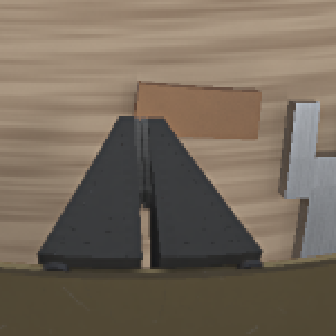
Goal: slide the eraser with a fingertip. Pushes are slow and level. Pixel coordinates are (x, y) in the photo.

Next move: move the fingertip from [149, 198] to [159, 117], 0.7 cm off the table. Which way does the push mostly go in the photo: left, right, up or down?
up

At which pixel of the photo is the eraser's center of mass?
[196, 111]

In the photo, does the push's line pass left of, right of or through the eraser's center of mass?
Left of it

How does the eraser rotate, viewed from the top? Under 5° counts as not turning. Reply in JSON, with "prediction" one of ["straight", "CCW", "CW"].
{"prediction": "CW"}
